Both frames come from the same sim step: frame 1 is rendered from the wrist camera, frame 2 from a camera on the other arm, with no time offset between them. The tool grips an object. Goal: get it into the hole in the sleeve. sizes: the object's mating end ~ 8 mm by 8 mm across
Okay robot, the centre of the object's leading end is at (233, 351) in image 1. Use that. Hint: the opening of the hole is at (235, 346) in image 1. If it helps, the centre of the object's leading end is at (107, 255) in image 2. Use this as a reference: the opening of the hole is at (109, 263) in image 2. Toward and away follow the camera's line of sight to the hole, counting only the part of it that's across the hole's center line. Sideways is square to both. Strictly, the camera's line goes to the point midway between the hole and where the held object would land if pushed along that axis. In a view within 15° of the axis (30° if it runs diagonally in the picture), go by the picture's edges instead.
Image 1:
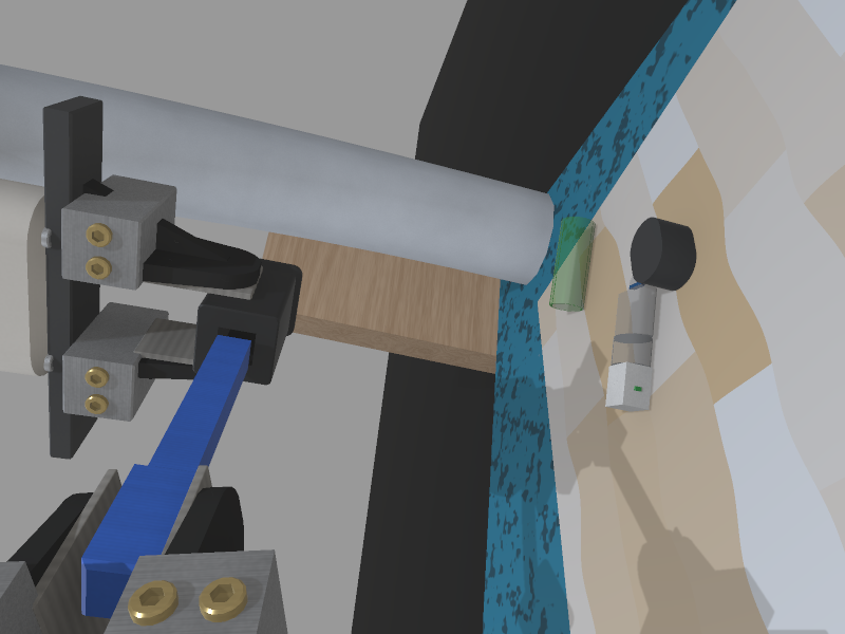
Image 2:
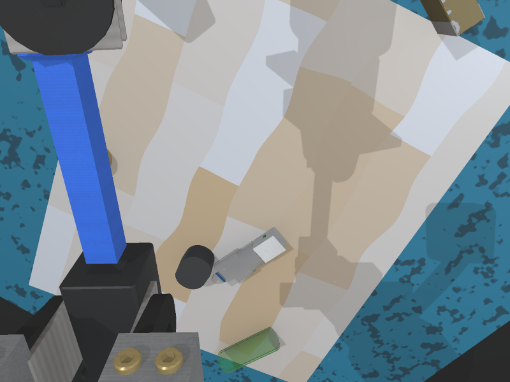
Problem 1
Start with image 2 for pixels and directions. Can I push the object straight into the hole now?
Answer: Yes. It's lined up and straight, so slide it straight in.
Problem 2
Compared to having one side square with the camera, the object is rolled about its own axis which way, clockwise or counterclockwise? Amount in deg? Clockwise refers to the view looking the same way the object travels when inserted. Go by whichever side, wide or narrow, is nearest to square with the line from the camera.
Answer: clockwise, 26°
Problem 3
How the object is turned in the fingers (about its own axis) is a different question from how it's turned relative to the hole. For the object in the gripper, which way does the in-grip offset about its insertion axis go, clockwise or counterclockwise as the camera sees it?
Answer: clockwise
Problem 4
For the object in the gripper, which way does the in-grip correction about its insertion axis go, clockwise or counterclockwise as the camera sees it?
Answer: counterclockwise
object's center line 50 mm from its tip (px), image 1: (169, 489)
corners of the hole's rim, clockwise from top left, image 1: (218, 326), (256, 333), (251, 365), (214, 359)
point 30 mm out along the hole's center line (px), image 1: (202, 414)
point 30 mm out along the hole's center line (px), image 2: (83, 159)
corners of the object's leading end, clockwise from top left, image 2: (97, 246), (126, 246), (117, 264), (86, 264)
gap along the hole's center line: 2.6 mm
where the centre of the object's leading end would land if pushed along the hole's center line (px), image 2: (109, 262)
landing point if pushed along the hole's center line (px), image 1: (235, 346)
